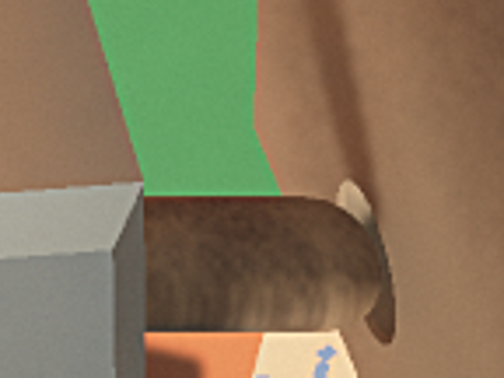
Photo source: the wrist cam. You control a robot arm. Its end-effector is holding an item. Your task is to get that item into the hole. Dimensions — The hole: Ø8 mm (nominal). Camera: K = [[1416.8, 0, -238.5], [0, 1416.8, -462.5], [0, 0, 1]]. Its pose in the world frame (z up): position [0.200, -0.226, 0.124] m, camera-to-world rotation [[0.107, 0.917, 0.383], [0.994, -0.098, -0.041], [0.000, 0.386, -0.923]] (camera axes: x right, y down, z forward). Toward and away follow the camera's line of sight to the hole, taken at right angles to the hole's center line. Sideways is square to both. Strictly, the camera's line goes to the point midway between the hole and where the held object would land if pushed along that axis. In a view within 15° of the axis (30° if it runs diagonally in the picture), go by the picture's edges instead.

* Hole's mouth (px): (365, 260)
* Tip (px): (375, 263)
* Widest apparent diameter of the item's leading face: 63 px
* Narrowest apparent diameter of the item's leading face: 20 px
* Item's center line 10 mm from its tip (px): (201, 262)
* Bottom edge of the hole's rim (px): (384, 338)
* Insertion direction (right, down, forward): [0.99, -0.10, -0.04]
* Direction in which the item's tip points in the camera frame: [1.00, -0.01, -0.01]
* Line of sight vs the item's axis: 70°
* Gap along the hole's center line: 0.0002 m
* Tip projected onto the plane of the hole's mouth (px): (379, 262)

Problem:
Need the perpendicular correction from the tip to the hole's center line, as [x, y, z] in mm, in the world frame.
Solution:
[1.9, 0.0, -1.8]

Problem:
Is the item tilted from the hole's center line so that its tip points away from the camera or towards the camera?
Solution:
Away

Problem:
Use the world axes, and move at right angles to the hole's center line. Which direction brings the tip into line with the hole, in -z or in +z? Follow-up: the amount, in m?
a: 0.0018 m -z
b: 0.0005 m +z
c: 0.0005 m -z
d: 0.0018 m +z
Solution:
a

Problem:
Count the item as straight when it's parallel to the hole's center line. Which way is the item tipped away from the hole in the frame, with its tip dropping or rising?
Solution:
dropping

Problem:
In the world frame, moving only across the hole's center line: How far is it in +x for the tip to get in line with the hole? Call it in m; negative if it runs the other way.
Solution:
0.0019

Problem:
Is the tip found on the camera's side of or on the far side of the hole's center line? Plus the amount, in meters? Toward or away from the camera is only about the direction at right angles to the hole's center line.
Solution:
0.0026 m to the camera's side

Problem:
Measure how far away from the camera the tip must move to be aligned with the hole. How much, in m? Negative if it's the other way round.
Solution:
0.0026
